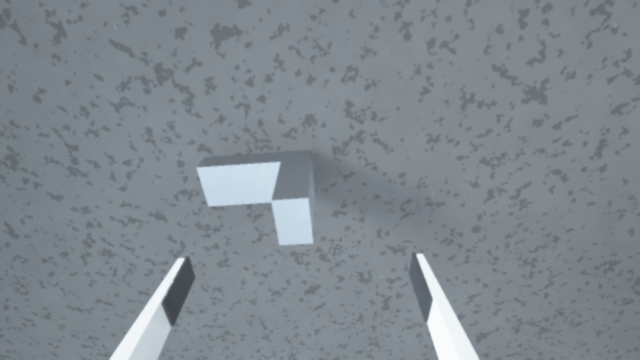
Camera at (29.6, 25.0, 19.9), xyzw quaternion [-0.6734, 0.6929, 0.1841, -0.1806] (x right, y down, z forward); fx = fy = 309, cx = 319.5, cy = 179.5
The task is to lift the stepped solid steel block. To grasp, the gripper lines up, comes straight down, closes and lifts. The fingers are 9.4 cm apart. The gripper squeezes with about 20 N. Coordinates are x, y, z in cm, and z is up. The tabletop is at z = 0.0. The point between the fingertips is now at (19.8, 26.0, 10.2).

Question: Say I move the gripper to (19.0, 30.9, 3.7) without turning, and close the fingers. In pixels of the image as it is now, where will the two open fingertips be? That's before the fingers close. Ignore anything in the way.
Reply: (155, 201) and (304, 199)

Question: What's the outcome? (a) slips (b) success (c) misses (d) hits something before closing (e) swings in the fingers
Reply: d

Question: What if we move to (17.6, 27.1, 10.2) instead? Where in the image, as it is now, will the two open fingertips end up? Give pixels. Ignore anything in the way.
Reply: (181, 302) and (381, 298)

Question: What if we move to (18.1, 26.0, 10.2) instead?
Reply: (201, 294) and (405, 290)

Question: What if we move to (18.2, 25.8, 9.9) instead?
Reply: (206, 286) and (408, 283)

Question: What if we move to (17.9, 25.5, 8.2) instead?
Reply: (224, 265) and (406, 262)
